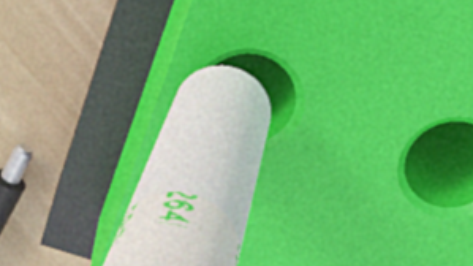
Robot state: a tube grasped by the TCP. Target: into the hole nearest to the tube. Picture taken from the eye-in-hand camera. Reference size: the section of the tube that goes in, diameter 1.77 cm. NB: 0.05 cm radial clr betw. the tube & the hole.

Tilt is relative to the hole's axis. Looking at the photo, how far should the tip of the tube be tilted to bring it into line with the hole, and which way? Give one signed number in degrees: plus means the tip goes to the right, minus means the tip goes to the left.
-7.9°
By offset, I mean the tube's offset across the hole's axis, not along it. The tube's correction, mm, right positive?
4.7 mm
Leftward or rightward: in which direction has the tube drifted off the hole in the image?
Leftward
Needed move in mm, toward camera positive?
-2.8 mm
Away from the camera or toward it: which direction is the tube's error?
Toward the camera.
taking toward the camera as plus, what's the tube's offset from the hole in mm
+2.8 mm
